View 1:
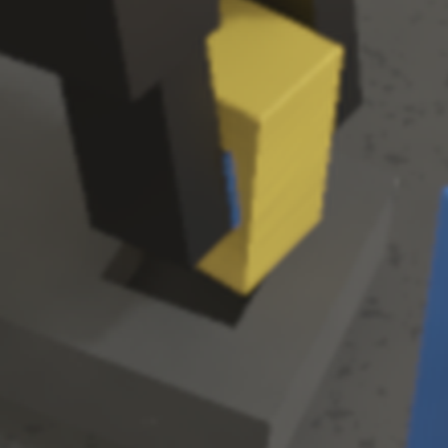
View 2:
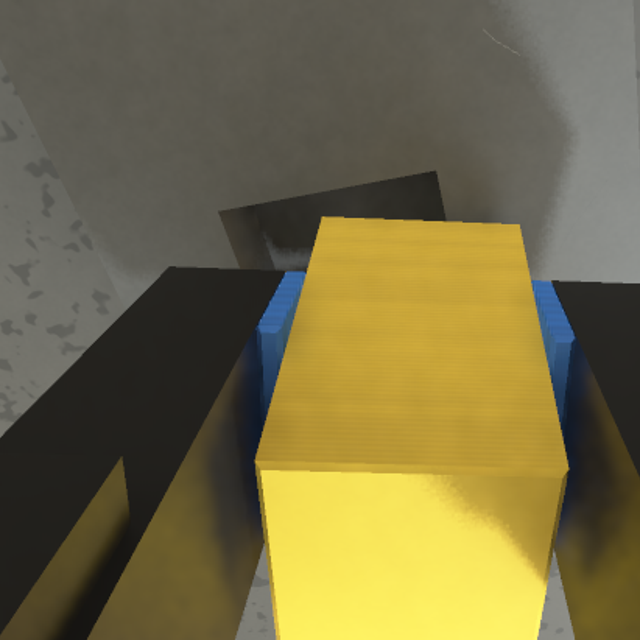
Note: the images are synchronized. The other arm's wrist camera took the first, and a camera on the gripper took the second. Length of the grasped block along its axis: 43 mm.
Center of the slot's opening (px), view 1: (196, 254)
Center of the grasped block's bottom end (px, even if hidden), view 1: (230, 226)
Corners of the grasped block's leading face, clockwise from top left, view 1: (144, 233), (217, 165), (315, 220), (243, 292)
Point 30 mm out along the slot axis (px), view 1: (206, 136)
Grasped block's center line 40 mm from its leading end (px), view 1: (242, 67)
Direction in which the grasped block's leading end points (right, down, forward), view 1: [0.00, 0.65, 0.76]
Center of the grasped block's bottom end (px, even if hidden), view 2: (418, 302)
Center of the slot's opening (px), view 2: (353, 285)
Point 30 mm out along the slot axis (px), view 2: (336, 440)
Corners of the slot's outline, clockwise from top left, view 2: (217, 211), (436, 170), (472, 350), (284, 383)
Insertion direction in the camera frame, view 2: [-0.05, -0.56, 0.83]
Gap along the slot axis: 2 mm
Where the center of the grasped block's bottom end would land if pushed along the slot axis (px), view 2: (418, 296)
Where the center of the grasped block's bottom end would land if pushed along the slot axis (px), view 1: (229, 232)
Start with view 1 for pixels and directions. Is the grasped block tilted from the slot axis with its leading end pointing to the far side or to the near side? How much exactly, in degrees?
Far side, 1 degree
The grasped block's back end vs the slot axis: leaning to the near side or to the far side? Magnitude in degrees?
Near side, 1 degree
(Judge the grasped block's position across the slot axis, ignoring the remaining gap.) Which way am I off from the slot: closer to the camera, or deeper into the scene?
Deeper into the scene.
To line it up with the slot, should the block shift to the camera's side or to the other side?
the camera's side
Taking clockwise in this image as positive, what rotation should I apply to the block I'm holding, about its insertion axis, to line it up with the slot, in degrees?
-13°
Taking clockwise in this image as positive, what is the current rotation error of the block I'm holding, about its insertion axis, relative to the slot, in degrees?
+13°
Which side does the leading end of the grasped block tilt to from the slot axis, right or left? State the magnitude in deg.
Right, 1 degree
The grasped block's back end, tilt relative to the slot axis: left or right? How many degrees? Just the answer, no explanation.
Left, 1 degree
